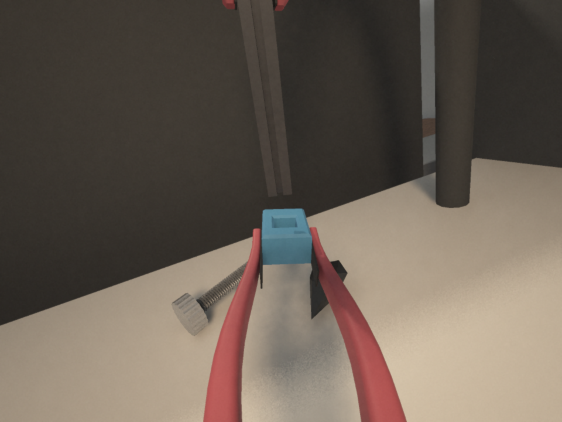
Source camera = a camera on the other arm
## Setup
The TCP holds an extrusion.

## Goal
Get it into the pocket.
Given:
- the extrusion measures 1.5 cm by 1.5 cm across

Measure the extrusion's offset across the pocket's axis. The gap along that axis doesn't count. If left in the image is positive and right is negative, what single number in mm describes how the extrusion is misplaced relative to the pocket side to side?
+3.5 mm
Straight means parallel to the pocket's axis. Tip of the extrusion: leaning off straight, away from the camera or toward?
Away
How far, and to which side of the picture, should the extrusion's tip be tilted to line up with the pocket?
6° to the left
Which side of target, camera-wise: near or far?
Far.
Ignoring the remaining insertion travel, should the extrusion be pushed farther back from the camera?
No.
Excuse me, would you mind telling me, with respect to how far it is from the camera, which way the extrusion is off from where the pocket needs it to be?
Too far from the camera
